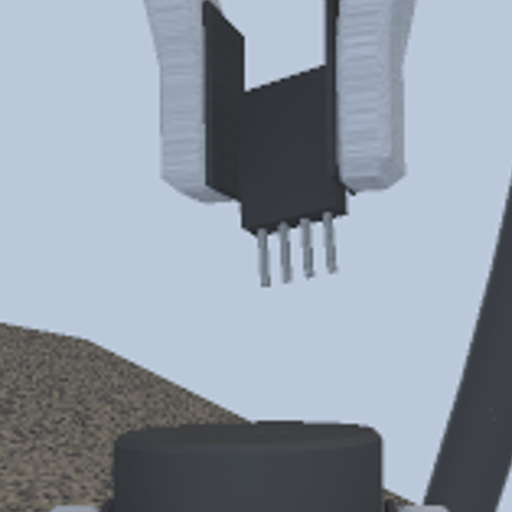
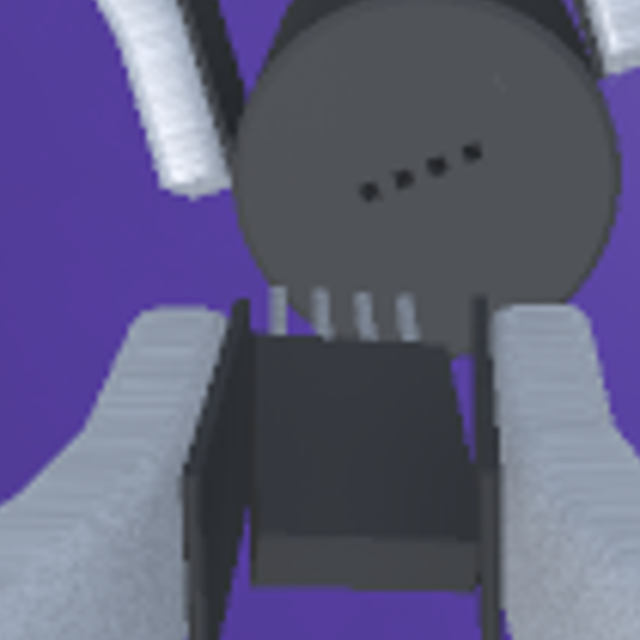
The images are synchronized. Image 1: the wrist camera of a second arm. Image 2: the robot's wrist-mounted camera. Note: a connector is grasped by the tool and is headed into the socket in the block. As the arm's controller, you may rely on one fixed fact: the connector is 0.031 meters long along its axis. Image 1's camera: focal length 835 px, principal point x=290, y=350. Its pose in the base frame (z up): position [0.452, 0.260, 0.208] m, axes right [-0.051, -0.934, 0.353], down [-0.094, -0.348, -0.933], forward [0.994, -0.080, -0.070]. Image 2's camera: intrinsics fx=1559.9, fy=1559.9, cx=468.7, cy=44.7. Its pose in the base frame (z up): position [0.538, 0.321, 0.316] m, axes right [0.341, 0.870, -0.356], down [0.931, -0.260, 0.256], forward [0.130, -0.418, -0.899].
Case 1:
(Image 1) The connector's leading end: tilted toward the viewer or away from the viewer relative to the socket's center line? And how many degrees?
toward, 13°
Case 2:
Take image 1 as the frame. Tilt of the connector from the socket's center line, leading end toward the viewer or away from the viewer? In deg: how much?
toward, 13°
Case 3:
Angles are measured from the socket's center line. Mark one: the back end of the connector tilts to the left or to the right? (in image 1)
left
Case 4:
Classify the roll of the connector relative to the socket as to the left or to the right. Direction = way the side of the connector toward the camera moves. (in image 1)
left
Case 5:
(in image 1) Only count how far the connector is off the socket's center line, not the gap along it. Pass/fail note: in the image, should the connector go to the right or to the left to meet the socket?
To the left
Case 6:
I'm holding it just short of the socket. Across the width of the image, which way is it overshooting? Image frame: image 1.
To the right.
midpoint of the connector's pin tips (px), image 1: x=298, y=279
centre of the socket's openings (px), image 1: x=249, y=431
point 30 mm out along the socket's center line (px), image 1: x=245, y=216
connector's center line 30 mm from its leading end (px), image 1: x=285, y=89
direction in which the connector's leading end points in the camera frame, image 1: [0.06, 0.97, -0.24]
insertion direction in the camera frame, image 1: [0.02, 1.00, -0.01]
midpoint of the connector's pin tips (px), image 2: x=341, y=296
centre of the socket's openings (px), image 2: x=421, y=173
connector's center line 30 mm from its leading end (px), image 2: x=368, y=560
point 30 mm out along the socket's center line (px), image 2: x=418, y=297
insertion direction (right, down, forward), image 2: [-0.02, -0.24, 0.97]
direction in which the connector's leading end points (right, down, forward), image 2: [-0.13, -0.43, 0.89]
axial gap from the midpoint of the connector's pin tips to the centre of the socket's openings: 21.3 mm
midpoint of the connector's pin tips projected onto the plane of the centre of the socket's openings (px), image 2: x=353, y=208
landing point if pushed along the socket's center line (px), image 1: x=300, y=429
